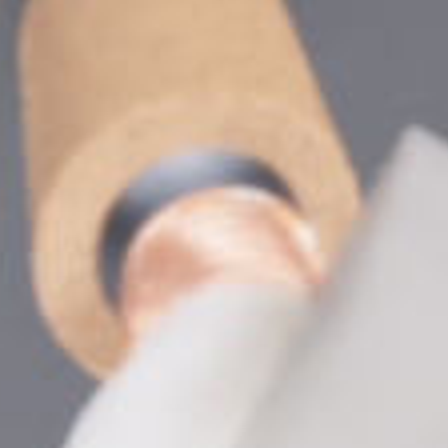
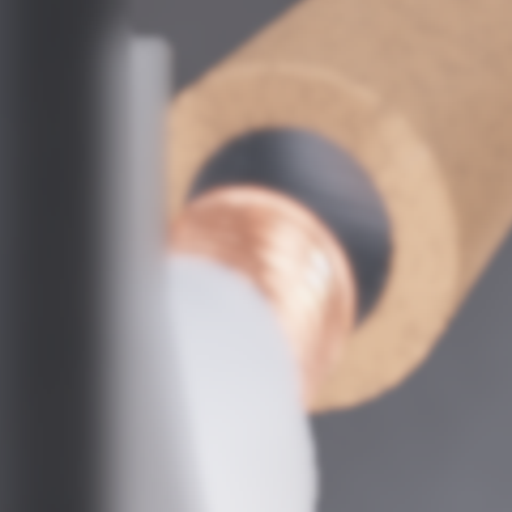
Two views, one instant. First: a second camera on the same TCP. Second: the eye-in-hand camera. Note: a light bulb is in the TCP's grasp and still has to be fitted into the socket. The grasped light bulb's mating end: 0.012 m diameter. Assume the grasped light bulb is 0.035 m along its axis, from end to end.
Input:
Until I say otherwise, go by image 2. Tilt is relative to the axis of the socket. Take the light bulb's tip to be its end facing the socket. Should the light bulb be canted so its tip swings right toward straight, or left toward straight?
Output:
Right
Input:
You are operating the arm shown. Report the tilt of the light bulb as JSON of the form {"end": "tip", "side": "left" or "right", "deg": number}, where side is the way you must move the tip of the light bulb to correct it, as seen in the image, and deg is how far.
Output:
{"end": "tip", "side": "right", "deg": 2}
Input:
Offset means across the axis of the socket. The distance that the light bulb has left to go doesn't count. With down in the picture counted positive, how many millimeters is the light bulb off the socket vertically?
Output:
1 mm
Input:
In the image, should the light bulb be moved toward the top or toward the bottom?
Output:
Top
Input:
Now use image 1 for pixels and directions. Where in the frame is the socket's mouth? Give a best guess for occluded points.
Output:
(201, 248)
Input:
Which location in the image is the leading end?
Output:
(221, 279)
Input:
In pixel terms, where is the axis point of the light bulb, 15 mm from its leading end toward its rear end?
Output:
(243, 416)
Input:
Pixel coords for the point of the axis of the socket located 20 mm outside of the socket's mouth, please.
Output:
(243, 424)
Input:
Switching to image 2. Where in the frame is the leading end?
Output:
(252, 293)
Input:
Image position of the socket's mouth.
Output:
(286, 237)
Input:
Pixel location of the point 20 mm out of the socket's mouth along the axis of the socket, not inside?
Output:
(158, 373)
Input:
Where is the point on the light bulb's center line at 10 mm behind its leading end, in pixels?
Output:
(195, 362)
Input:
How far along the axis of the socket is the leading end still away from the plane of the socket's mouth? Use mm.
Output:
6 mm
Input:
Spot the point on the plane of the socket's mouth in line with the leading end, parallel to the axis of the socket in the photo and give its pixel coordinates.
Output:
(286, 255)
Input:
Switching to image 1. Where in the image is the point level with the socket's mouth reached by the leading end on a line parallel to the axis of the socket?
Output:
(210, 233)
